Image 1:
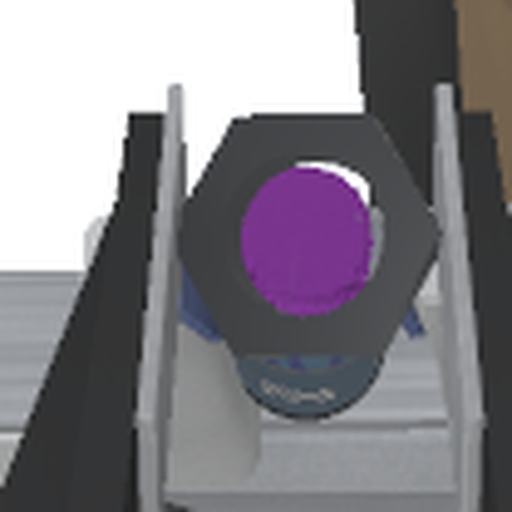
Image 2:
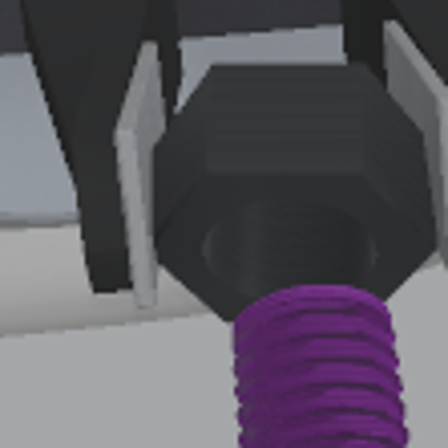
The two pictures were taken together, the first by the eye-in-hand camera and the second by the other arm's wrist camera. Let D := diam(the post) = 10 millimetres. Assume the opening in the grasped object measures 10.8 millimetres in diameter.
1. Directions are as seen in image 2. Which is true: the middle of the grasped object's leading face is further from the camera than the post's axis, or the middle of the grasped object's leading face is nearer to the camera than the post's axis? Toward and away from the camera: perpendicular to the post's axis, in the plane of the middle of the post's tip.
further
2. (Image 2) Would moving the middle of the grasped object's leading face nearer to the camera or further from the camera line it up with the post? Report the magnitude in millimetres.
nearer, 1.5 mm
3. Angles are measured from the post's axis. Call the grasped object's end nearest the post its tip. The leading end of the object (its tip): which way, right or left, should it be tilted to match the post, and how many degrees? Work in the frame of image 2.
Right, 6°
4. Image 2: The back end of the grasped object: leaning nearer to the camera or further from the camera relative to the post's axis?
further
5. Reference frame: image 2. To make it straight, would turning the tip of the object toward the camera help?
No
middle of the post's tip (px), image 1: (305, 232)
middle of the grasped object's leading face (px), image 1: (316, 240)
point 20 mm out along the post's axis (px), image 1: (305, 183)
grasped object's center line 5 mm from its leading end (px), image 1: (308, 236)
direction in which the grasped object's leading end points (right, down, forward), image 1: [0.11, 0.23, 0.97]
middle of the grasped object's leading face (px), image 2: (290, 253)
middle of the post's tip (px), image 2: (311, 323)
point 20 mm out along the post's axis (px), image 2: (281, 55)
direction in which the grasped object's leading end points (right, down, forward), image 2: [0.00, 0.81, -0.58]
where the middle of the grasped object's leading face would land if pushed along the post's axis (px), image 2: (298, 336)
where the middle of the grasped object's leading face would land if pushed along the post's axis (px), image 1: (316, 253)
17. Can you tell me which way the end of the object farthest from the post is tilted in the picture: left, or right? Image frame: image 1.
Left
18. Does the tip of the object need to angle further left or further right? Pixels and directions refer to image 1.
Further left
